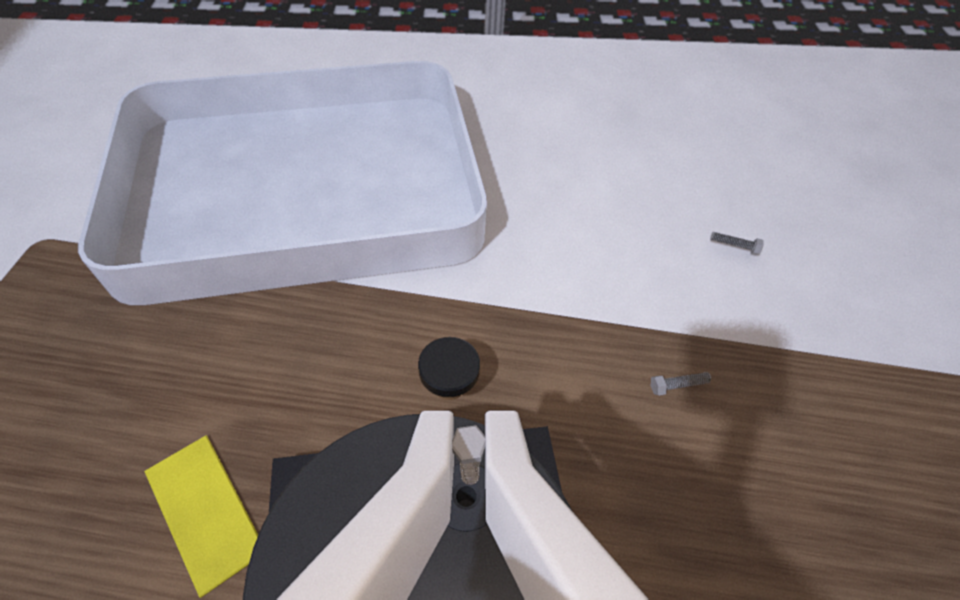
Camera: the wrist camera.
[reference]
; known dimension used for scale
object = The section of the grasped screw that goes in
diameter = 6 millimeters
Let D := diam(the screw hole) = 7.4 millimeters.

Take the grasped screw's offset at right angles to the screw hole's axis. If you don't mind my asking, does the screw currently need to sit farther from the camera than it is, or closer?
farther
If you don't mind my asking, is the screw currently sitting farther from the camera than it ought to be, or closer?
closer
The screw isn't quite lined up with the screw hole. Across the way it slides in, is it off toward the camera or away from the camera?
toward
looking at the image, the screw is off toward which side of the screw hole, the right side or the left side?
the right side
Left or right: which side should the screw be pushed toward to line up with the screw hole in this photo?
left
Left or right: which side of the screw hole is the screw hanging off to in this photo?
right
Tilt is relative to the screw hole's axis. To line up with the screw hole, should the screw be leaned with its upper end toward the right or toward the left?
Its upper end should be leaned toward the right.
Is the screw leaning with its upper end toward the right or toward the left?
Its upper end is leaning toward the left.
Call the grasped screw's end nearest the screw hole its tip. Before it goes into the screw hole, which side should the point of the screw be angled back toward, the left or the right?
It should be angled back toward the left.
